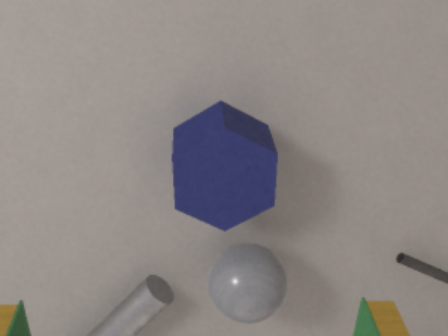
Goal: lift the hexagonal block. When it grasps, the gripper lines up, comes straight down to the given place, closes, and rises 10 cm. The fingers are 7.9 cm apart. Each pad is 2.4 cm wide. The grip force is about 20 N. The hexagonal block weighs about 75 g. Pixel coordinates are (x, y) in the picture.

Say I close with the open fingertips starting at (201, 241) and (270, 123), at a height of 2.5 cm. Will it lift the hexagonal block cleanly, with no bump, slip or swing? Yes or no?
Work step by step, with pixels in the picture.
Way in: clear.
The fingers overlap it by 1.1 cm from their tips.
Width at the pads: 5.1 cm
Once gripped, the pads press on it head-on.
Weight: about 75 g
Center of mass: (222, 166), 0.9 cm horizontally from the middle of where it's gripped
The pads can hold that.
Answer: Yes
